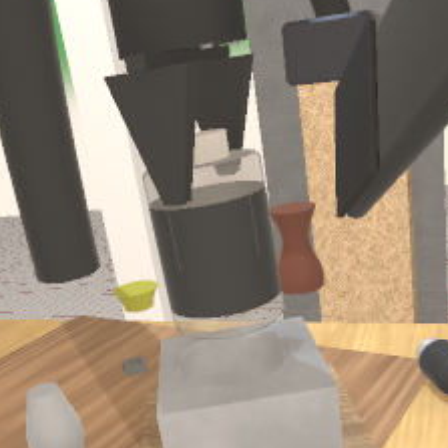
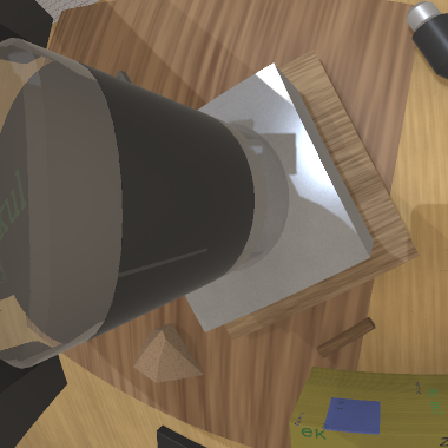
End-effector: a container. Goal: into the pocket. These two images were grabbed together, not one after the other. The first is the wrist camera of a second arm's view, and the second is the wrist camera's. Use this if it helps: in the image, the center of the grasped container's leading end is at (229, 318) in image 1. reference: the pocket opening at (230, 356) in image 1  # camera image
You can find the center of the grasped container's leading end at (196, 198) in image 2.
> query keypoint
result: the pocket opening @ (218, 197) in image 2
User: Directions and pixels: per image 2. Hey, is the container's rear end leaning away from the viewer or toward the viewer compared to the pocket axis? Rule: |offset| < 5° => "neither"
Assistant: neither

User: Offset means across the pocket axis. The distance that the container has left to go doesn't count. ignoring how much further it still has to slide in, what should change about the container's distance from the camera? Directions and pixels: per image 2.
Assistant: make it farther
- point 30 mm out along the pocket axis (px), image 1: (222, 303)
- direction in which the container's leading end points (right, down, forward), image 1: [0.18, 0.93, 0.33]
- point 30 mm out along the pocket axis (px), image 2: (177, 199)
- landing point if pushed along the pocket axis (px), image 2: (224, 197)
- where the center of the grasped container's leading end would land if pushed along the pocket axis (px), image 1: (235, 357)

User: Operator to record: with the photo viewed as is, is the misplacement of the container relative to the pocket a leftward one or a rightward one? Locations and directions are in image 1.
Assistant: Rightward

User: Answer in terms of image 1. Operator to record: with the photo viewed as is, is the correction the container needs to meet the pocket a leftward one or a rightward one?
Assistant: Leftward

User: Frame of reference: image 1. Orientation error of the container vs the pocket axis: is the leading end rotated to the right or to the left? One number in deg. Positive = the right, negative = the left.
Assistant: 1.5
